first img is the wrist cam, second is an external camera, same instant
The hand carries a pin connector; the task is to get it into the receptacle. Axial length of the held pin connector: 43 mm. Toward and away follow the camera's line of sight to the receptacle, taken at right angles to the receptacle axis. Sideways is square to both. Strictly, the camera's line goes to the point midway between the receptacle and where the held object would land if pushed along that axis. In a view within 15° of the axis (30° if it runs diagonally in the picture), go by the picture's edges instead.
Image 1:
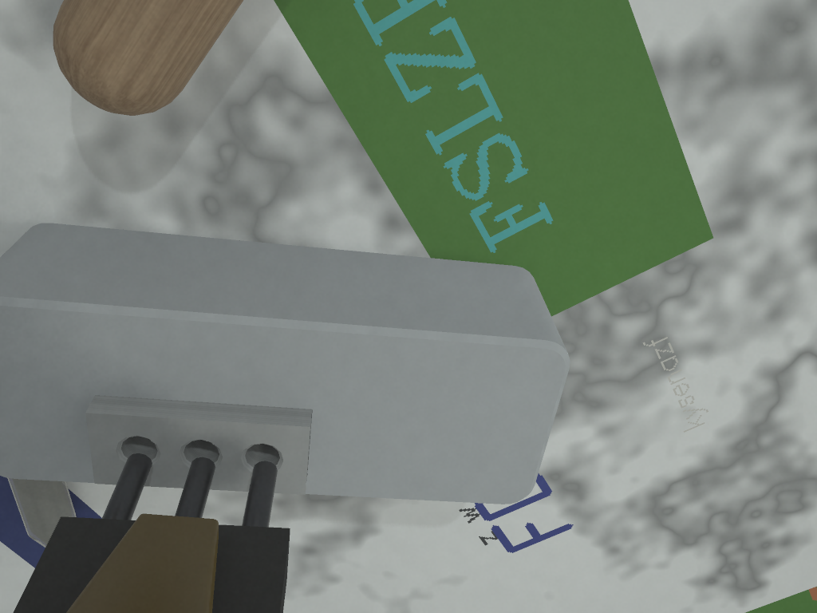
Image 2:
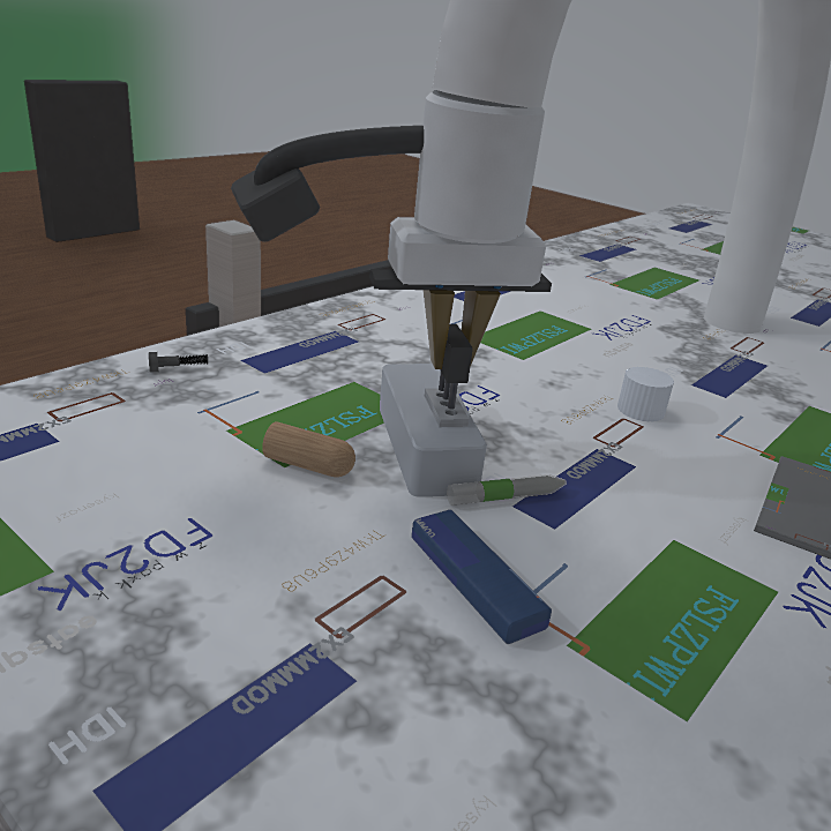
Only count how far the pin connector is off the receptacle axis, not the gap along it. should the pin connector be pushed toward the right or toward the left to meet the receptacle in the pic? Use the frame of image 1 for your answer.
toward the left
